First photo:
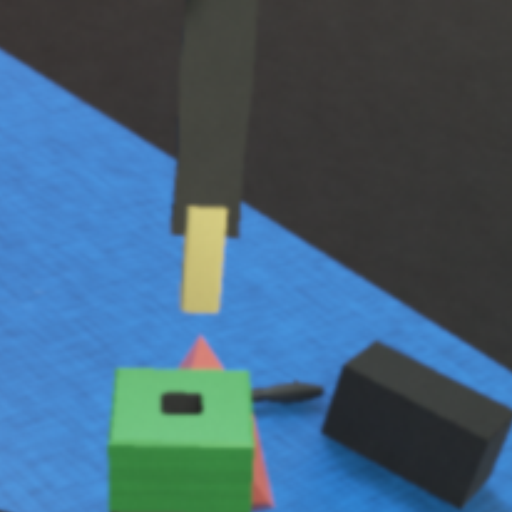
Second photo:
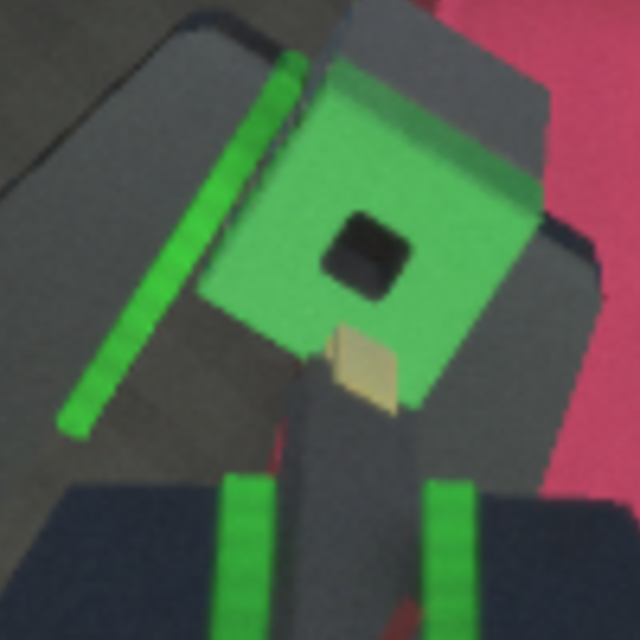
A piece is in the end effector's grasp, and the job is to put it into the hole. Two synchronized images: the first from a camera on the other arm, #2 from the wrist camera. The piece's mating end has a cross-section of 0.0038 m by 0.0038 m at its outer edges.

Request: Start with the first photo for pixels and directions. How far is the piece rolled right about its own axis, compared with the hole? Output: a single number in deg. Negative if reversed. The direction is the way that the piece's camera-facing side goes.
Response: 2
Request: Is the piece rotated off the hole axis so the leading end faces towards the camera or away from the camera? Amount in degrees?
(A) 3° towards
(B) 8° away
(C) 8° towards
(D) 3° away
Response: A
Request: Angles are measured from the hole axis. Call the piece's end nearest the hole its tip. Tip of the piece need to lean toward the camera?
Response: No
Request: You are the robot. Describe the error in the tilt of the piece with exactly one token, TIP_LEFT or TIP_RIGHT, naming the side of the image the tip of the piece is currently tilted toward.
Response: TIP_LEFT
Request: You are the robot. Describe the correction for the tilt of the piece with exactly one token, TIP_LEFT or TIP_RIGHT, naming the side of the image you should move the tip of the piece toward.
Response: TIP_RIGHT
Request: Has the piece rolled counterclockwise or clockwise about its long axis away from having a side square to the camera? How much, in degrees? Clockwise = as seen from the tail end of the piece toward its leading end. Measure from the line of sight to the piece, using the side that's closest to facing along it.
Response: Hard to tell from this view: somewhere between 2° clockwise and 28° counterclockwise. I'd look again from closer, or from another side.
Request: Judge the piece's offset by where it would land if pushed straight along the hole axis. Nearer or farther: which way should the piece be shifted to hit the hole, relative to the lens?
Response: Farther
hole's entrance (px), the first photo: (181, 403)
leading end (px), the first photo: (199, 305)
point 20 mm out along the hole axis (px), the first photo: (184, 231)
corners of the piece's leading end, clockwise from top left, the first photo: (179, 296), (217, 297), (219, 314), (180, 312)
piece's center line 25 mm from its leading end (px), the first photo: (217, 56)
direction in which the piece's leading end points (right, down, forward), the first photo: [-0.06, 0.88, 0.47]
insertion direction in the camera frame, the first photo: [-0.01, 0.86, 0.51]
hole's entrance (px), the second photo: (366, 257)
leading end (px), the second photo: (352, 365)
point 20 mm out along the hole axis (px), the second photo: (341, 351)
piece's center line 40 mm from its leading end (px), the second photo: (345, 604)
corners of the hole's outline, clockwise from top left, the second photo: (354, 207), (417, 246), (378, 306), (316, 267)
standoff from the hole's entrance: 13 mm
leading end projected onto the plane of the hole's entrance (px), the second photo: (368, 302)
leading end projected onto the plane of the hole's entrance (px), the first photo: (196, 415)
